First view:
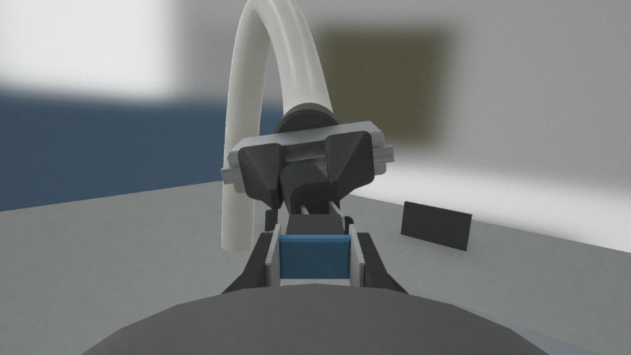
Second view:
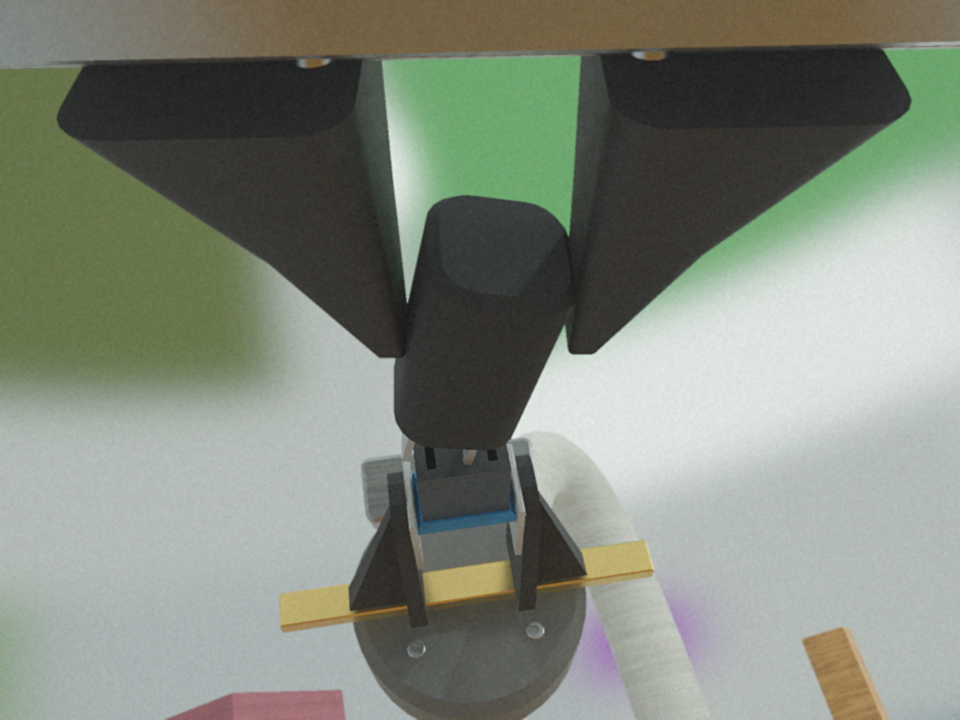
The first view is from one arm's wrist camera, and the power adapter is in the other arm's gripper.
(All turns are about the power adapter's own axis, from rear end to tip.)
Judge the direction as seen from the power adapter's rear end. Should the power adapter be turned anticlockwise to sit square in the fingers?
no
